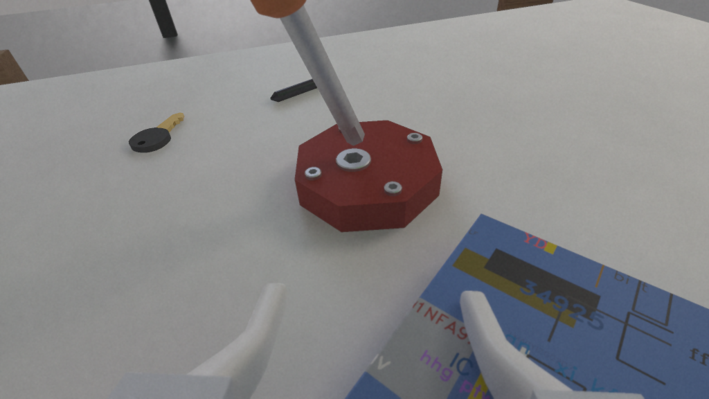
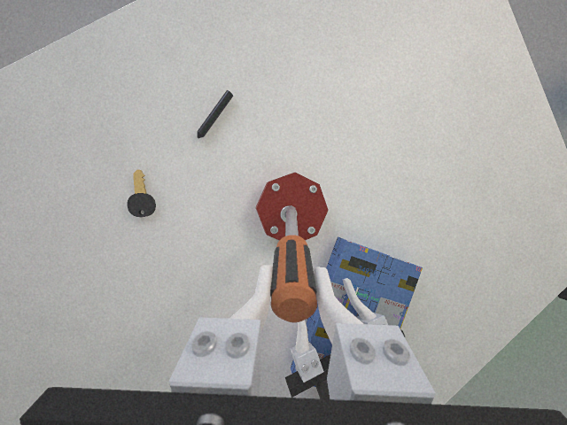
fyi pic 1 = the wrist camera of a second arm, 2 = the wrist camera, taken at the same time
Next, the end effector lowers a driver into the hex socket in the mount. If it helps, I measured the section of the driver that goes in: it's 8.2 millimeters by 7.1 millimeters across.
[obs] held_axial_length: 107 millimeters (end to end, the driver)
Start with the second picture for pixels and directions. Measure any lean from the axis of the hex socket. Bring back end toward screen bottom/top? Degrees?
Toward screen top, 18°
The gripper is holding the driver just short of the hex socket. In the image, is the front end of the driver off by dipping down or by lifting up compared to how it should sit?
up
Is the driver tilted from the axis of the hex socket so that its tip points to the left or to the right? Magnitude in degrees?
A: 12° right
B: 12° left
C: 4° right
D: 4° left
A
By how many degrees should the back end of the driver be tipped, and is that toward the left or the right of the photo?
12°, toward the right.
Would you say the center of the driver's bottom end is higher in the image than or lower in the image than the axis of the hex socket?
higher
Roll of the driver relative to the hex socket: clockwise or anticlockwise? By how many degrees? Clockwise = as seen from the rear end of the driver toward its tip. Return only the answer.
anticlockwise, 2°
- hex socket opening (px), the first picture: (353, 157)
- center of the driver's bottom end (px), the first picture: (356, 139)
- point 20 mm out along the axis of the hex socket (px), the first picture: (350, 115)
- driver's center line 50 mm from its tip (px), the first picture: (303, 34)
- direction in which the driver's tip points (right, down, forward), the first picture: [0.33, 0.54, 0.77]
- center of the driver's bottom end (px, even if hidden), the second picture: (291, 209)
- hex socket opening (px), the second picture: (289, 214)
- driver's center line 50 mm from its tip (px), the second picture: (291, 238)
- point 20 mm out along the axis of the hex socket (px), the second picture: (294, 216)
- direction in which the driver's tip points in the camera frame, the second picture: [0.02, -0.37, 0.93]
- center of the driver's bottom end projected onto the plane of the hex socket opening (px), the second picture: (289, 209)
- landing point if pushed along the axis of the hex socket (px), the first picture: (356, 152)
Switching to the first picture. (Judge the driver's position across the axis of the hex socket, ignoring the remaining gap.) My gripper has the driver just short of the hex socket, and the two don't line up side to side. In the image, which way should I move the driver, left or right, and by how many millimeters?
Left, 1.7 mm
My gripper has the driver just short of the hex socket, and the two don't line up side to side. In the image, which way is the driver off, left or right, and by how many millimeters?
Right, 1.7 mm
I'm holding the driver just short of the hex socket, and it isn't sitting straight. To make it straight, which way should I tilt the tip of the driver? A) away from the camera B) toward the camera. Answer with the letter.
B
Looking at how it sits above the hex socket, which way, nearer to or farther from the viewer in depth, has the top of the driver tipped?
Toward the viewer
